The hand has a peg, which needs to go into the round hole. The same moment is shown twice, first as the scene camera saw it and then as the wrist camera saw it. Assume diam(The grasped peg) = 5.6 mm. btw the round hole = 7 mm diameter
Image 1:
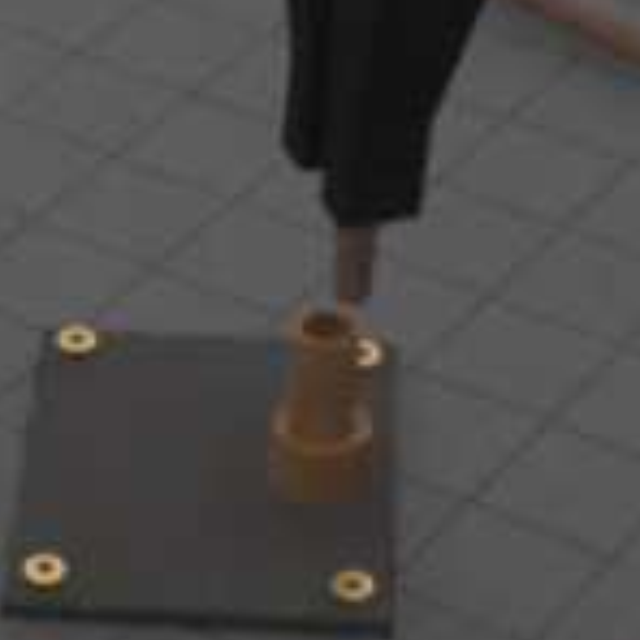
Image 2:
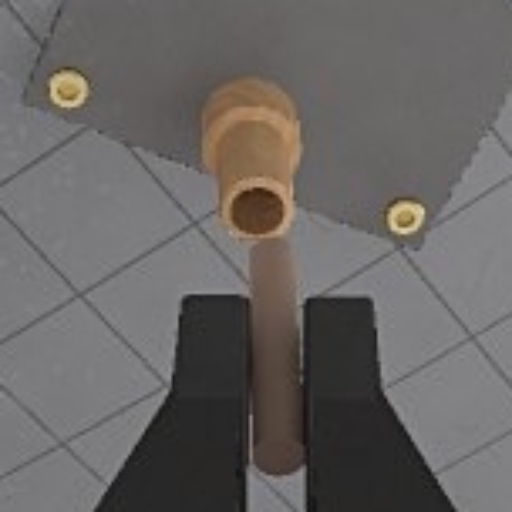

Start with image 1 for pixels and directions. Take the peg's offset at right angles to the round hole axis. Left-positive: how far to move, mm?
3.1 mm
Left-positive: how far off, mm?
-3.1 mm
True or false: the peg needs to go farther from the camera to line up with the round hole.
False
